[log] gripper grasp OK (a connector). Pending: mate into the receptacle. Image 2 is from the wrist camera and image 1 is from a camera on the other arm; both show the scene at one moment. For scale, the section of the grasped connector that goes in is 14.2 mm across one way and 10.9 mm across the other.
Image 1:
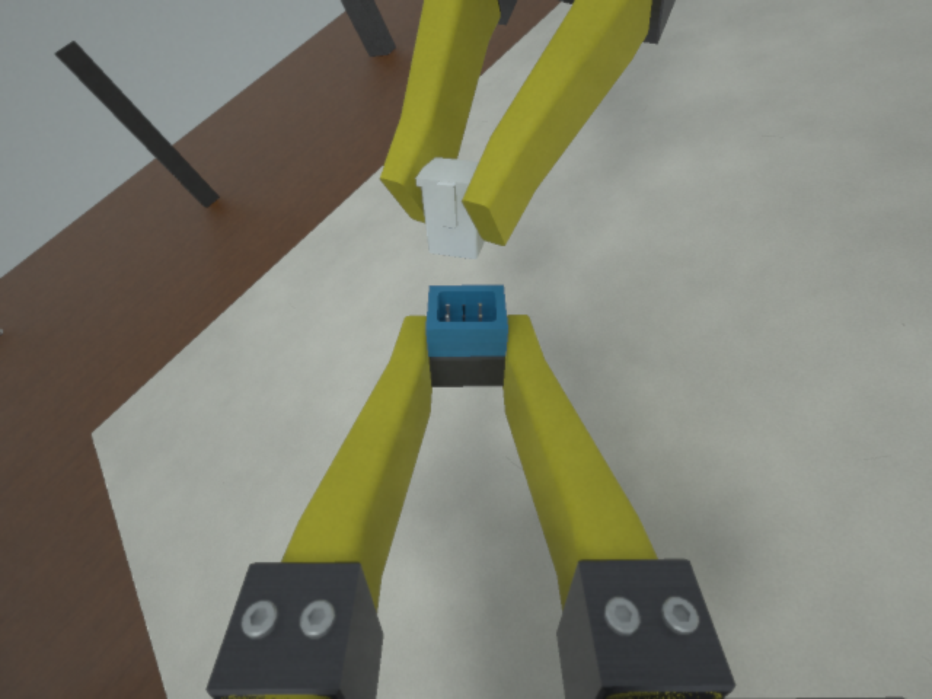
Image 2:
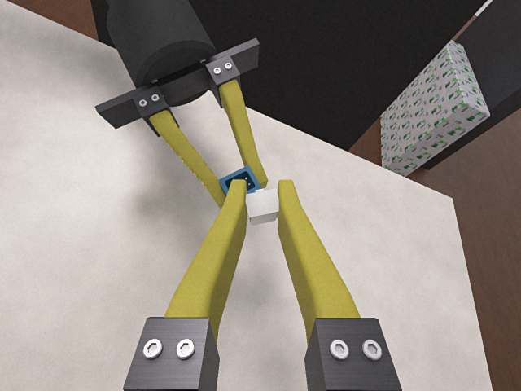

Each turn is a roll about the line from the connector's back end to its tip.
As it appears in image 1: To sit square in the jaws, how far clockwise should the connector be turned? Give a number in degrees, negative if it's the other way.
12.7
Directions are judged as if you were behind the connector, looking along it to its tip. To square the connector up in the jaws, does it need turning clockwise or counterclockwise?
Clockwise
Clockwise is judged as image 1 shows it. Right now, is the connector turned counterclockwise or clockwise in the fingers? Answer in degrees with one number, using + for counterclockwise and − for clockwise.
12.7
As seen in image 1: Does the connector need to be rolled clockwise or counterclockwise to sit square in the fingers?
Clockwise
